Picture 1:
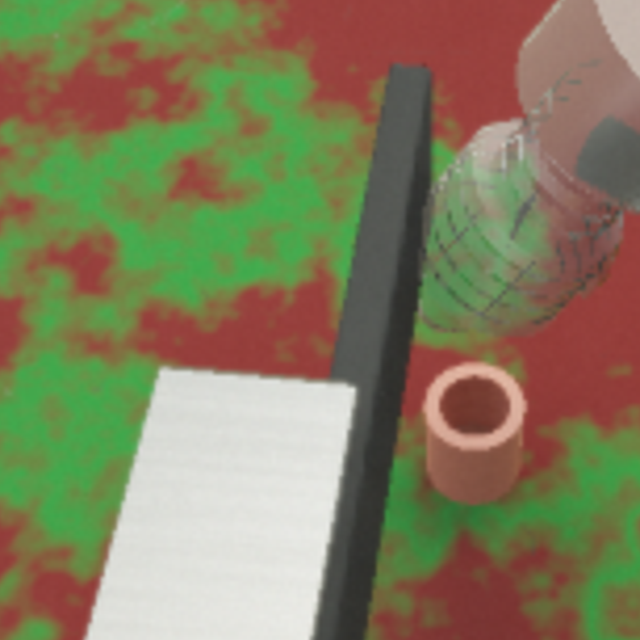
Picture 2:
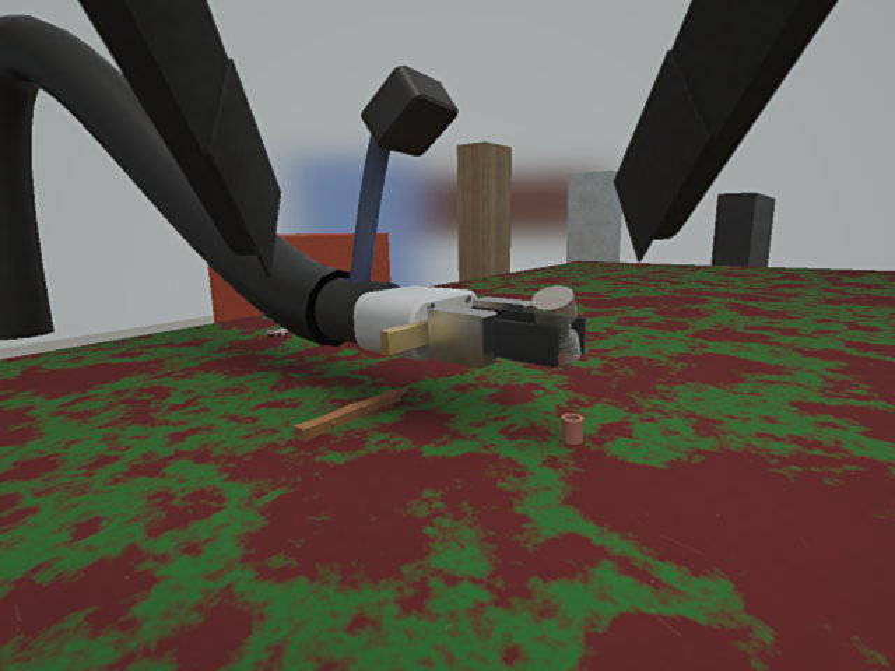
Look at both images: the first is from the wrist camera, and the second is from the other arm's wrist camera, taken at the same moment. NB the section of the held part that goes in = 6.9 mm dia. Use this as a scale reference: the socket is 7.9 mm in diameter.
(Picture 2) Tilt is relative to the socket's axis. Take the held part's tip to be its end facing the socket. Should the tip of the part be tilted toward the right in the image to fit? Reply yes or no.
no

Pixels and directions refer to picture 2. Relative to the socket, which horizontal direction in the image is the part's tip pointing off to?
Right

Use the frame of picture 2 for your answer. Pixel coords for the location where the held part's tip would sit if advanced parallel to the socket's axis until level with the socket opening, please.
(566, 413)

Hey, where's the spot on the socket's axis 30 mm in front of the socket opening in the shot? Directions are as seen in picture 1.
(479, 239)

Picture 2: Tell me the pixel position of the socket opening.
(572, 417)

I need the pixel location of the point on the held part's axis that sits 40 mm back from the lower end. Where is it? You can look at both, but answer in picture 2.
(554, 306)

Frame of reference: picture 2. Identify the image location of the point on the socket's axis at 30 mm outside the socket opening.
(574, 361)

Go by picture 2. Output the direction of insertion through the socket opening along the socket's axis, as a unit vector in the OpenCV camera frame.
[0.02, 0.98, 0.22]

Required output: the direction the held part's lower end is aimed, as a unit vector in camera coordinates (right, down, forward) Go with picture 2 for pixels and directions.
[0.29, 0.79, 0.54]

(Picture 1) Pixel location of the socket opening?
(474, 405)

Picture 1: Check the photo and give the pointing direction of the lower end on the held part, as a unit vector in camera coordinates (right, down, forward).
[-0.50, 0.51, 0.70]

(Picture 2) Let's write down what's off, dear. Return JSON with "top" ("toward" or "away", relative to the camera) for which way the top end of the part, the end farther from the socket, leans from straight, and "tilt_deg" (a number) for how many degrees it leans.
{"top": "toward", "tilt_deg": 25}

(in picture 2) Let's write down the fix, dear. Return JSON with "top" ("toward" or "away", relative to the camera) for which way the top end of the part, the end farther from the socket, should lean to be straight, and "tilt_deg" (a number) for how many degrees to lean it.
{"top": "away", "tilt_deg": 25}

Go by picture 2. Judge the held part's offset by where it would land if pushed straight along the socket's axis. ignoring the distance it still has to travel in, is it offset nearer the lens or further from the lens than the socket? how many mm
further from the lens, 5.3 mm

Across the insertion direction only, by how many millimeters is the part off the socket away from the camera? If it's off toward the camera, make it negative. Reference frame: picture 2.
+5.3 mm

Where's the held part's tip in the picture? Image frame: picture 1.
(437, 312)

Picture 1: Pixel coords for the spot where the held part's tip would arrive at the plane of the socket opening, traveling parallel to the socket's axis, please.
(438, 442)

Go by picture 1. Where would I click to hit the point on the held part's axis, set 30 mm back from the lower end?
(598, 139)

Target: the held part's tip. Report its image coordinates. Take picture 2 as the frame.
(567, 369)
